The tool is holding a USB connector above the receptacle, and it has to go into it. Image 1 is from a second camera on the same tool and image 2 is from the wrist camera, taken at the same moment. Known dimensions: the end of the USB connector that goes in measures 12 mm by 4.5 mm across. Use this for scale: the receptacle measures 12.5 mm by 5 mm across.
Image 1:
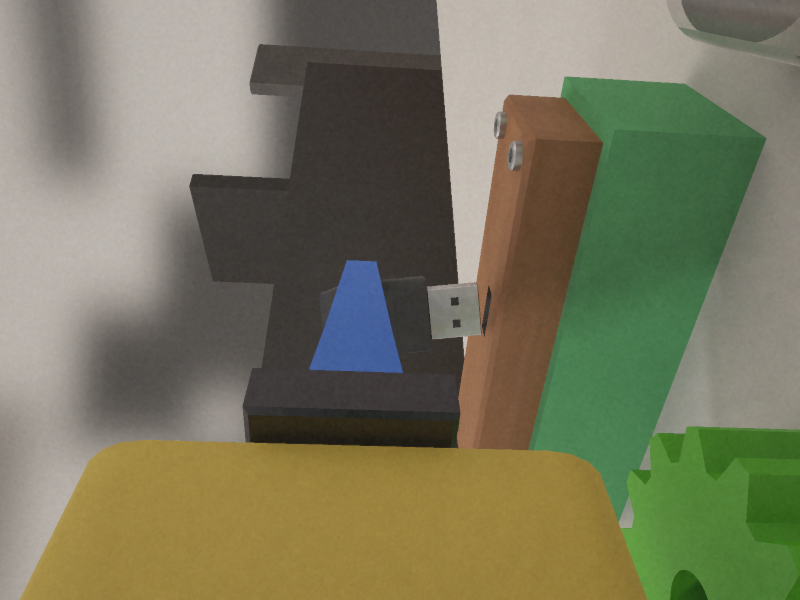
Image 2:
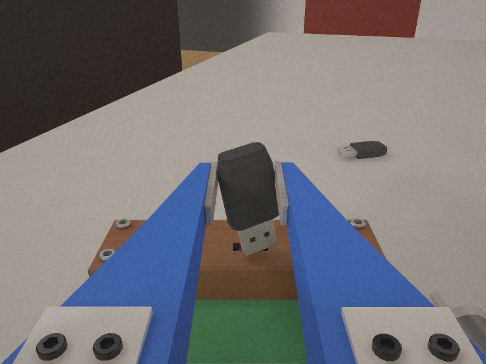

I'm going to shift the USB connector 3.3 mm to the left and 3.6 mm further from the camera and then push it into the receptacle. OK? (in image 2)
Not yet. Swing the USB connector's tail end 9° to the right, pivoting on its tip. Roll it 22° clockwise, as seen from its tail end. Then make that move, and guide it straight in.

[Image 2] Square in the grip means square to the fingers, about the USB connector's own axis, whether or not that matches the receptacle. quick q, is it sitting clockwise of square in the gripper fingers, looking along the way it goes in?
no

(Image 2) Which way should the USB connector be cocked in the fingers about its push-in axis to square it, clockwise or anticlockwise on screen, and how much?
clockwise, 22°
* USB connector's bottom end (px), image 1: [479, 308]
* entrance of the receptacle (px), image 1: [486, 311]
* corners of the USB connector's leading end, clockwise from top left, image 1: [476, 281], [478, 284], [482, 335], [480, 330]
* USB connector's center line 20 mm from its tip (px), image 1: [394, 316]
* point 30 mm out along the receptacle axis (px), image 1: [363, 306]
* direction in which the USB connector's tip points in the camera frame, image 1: [0.99, -0.10, -0.03]
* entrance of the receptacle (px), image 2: [250, 246]
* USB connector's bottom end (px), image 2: [259, 247]
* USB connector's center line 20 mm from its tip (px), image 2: [250, 198]
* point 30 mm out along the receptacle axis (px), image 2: [250, 172]
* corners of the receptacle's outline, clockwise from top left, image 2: [233, 242], [267, 242], [268, 251], [232, 251]
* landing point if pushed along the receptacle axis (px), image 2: [259, 253]
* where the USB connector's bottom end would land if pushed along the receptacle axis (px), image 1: [490, 308]

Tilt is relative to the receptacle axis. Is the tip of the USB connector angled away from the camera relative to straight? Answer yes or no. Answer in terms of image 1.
no

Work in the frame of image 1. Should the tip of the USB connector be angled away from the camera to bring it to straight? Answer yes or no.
yes
